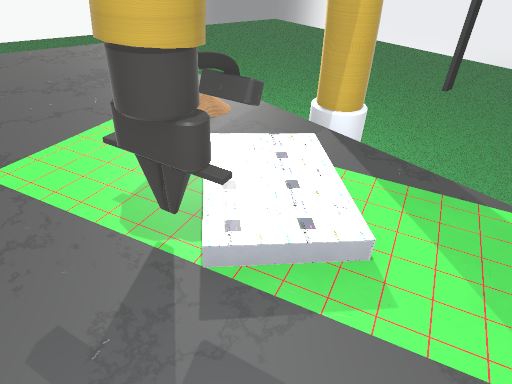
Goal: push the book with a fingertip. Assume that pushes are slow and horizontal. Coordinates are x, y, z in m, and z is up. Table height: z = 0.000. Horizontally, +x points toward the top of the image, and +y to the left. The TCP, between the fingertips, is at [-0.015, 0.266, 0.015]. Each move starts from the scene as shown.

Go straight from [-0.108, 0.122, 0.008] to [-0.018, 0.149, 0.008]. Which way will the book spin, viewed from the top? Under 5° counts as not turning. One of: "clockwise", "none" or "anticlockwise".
none

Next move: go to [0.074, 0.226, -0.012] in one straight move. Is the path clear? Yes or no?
No

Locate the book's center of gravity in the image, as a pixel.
[271, 185]
